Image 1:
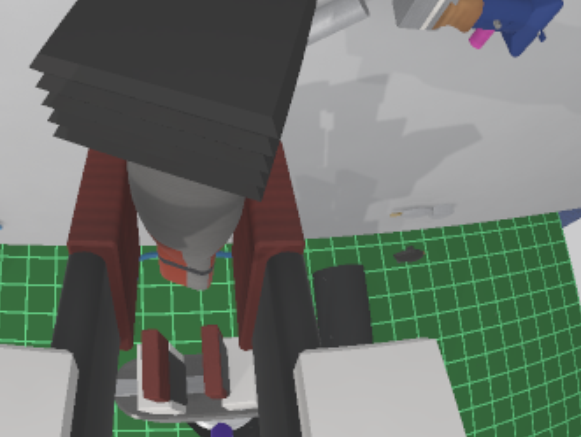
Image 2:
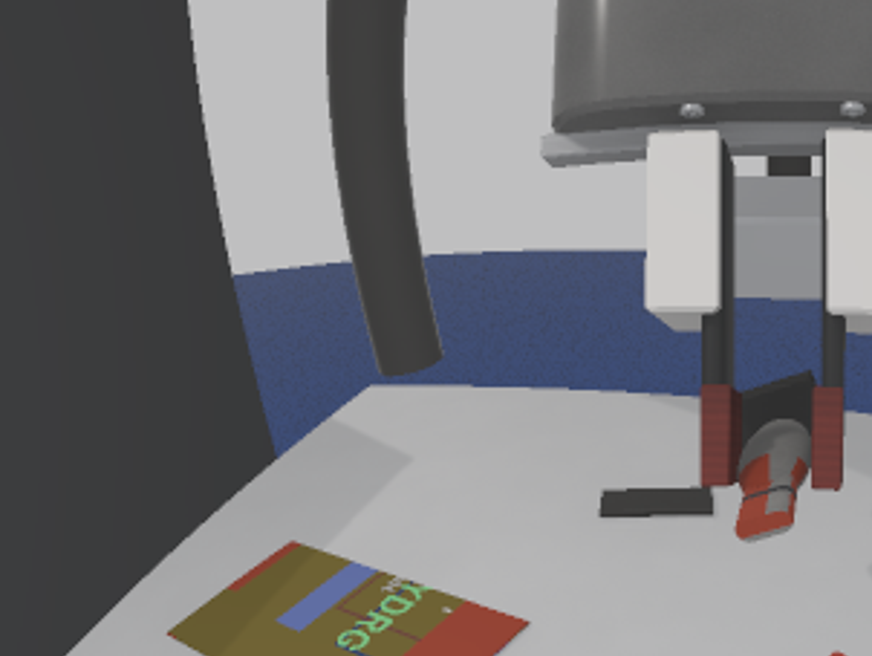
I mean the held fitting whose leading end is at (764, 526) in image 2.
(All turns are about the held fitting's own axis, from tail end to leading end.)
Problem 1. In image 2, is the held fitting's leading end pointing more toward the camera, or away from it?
toward
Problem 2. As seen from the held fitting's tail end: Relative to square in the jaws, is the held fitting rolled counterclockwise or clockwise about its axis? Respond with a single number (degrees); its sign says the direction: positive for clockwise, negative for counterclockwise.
+20
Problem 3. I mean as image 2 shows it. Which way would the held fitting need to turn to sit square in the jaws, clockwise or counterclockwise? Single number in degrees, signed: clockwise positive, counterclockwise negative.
+20
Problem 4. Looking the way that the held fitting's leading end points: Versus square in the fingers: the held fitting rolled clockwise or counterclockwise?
clockwise
